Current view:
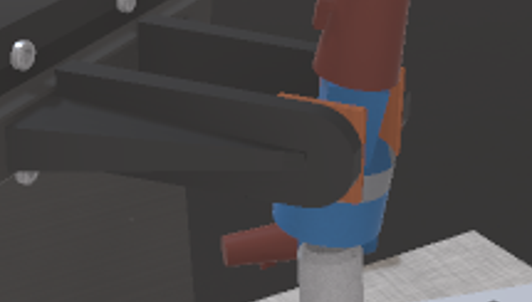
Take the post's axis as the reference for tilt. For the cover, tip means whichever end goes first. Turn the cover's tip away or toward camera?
toward

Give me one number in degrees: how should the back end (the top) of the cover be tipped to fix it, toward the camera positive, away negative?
-5°

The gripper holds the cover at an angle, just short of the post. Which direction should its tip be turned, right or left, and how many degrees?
Right, 12 degrees
